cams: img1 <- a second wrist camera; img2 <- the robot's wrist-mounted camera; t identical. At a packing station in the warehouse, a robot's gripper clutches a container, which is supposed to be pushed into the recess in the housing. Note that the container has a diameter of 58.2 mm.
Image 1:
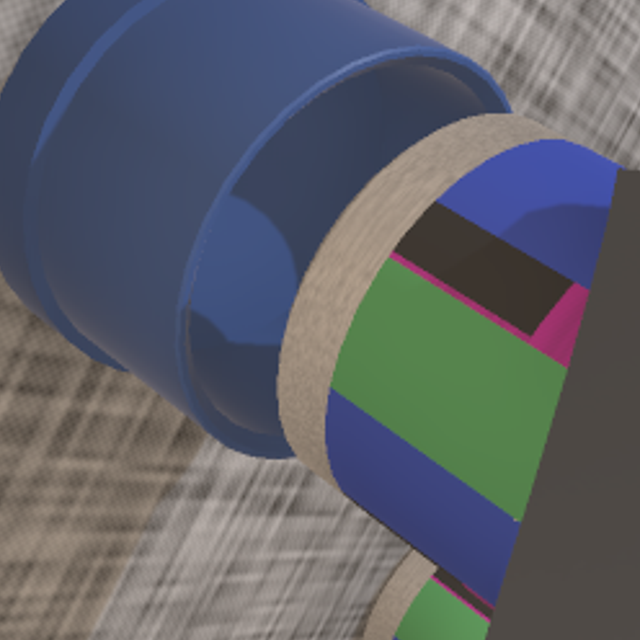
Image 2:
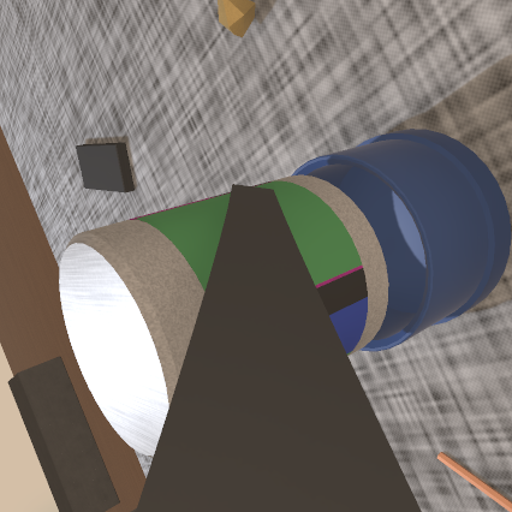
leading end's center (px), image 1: [431, 299]
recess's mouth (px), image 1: [372, 265]
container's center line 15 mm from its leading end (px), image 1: [509, 349]
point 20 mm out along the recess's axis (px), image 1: [471, 328]
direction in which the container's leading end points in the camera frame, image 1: [-0.78, -0.47, 0.41]
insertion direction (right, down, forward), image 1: [-0.78, -0.47, 0.41]
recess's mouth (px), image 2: [341, 256]
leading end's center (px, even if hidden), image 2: [315, 265]
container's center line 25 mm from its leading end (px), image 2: [255, 290]
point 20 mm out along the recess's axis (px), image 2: [298, 274]
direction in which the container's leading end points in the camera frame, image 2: [0.78, -0.29, 0.56]
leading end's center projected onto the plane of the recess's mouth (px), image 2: [340, 255]
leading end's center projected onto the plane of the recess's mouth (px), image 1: [375, 264]
